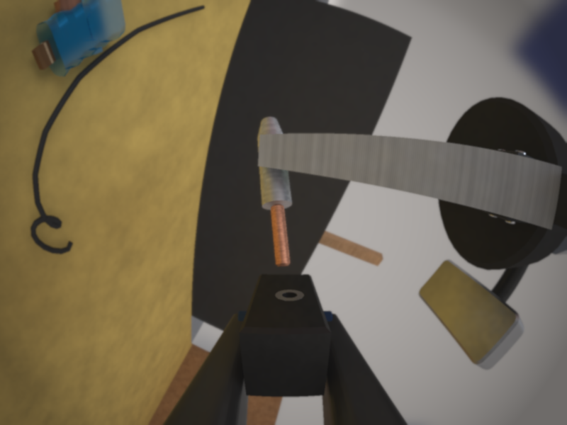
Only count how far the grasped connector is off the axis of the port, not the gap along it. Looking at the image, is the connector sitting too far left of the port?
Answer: Yes
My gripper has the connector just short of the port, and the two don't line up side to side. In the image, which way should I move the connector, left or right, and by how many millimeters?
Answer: Right, 1.8 mm
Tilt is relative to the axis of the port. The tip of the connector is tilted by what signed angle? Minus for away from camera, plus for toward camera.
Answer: +18°
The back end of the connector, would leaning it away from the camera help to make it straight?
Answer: No
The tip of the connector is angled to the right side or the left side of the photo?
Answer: It is angled to the right side.
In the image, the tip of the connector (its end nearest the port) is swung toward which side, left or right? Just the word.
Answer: right
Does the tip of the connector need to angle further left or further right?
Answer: Further left
